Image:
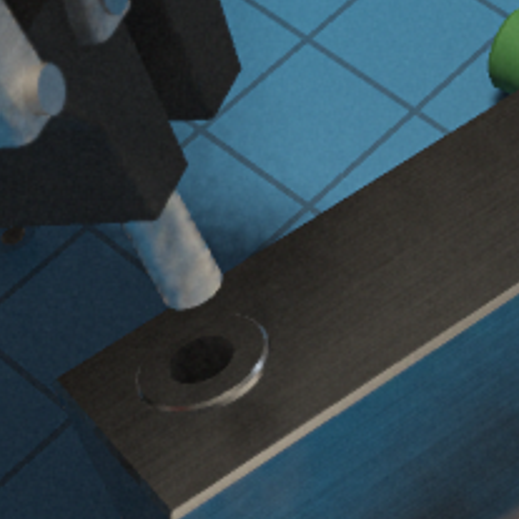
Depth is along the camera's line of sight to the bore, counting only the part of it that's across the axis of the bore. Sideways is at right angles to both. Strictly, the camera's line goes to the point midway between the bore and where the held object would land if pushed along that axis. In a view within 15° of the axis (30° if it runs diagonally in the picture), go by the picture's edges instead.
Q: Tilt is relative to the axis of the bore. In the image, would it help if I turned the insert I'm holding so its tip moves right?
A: No
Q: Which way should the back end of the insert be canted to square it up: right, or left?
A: It should be canted right.
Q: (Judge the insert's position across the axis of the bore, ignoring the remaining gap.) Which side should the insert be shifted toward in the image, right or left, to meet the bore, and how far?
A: Left, 2.5 mm
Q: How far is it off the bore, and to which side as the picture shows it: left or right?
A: 2.5 mm to the right
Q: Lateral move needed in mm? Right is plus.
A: -2.5 mm
